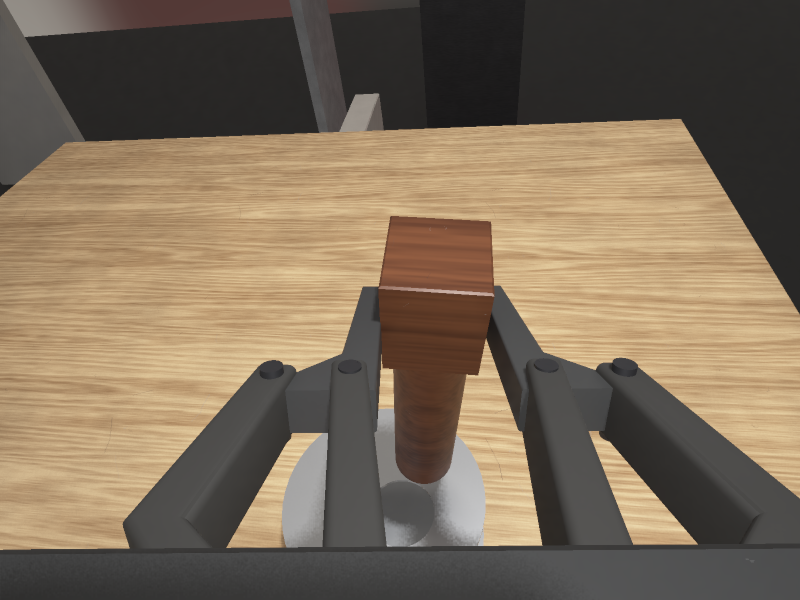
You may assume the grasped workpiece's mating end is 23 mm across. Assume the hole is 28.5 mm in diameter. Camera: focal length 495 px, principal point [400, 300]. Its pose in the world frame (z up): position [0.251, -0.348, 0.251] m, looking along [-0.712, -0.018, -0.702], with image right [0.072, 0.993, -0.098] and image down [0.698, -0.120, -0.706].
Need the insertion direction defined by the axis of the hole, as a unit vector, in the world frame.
[0.00, 0.00, -1.00]
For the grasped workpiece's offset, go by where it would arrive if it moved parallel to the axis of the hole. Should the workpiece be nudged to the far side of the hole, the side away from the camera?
No
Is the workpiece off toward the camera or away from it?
away
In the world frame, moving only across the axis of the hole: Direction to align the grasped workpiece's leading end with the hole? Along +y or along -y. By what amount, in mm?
12 mm -y
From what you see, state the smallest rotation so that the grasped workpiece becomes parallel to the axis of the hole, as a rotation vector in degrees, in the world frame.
[5, -4, 0]
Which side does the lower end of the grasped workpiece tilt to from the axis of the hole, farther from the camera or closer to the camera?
farther
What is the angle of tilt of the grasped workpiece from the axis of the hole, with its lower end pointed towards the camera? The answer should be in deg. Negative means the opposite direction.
-4
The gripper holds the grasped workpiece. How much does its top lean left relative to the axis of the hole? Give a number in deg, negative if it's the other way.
-5
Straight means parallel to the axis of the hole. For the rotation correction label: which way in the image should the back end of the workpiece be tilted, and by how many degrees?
Left, 5°
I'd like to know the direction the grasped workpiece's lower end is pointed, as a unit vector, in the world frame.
[-0.07, -0.09, -0.99]
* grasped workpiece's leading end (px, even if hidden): [423, 458]
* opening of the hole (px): [401, 511]
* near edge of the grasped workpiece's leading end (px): [427, 480]
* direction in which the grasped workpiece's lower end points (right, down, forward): [0.00, 0.67, 0.75]
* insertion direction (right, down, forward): [0.10, 0.71, 0.70]
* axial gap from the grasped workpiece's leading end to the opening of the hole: 22 mm
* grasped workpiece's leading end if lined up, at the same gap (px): [395, 488]
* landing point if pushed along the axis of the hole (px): [426, 482]
